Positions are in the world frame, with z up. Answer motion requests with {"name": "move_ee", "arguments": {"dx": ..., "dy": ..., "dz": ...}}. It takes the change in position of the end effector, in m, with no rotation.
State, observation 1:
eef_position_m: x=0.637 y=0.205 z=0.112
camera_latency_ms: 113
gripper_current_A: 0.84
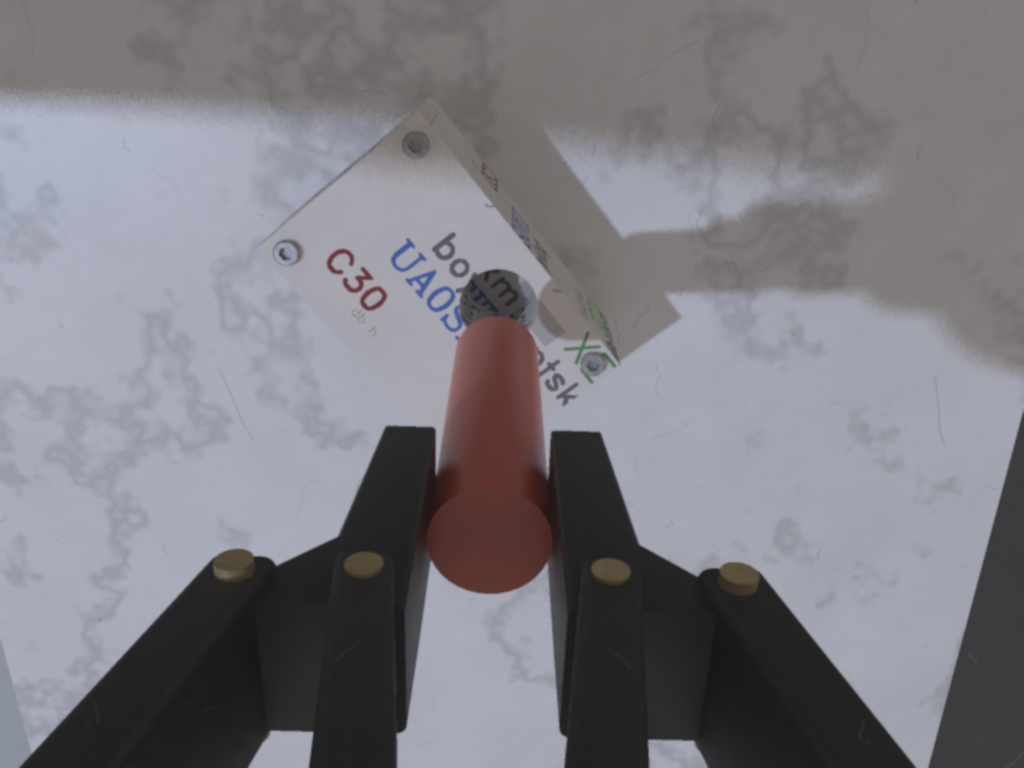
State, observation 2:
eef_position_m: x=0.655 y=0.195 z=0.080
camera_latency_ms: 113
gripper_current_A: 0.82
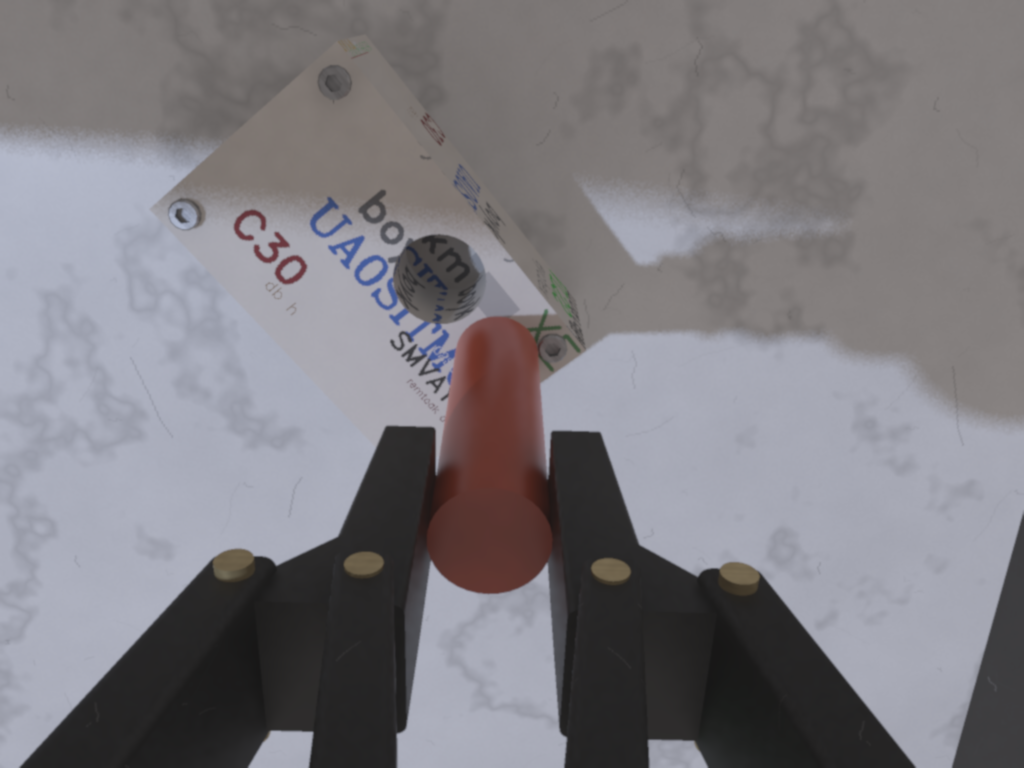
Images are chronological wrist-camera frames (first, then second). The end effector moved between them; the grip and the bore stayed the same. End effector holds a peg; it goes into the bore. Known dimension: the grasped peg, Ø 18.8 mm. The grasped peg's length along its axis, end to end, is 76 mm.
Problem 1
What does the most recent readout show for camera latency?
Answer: 113 ms

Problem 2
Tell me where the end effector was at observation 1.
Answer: x=0.637 y=0.205 z=0.112
